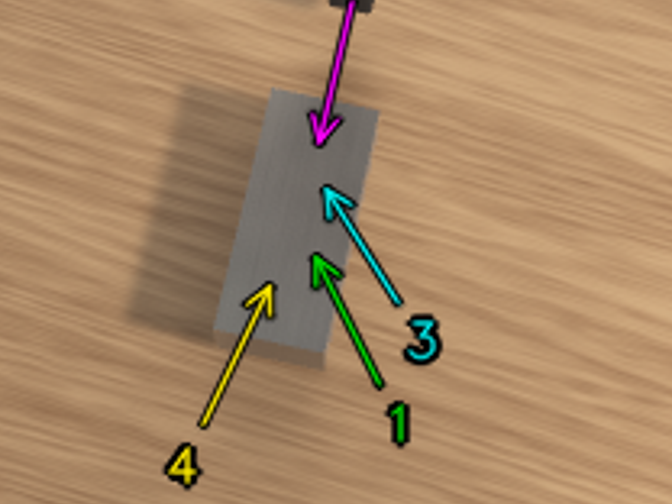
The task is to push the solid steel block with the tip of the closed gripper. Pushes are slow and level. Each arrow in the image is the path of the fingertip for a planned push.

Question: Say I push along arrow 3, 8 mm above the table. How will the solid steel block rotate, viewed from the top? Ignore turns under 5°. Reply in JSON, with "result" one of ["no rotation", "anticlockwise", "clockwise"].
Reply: {"result": "anticlockwise"}
